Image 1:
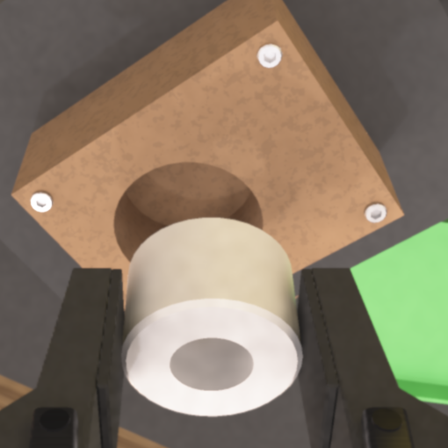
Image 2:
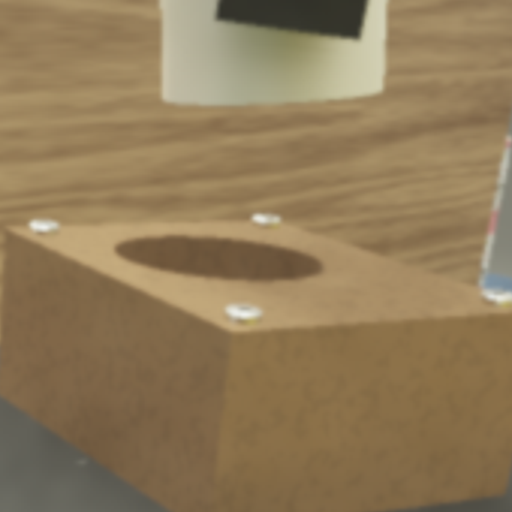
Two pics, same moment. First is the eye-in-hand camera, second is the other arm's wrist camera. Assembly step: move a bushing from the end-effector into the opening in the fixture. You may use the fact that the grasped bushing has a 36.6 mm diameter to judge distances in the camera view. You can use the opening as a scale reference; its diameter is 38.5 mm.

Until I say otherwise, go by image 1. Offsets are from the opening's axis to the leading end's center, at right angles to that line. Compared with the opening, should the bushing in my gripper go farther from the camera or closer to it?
It should go farther from the camera.
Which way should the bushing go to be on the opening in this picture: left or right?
left
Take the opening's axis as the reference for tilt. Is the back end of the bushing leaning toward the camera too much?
No
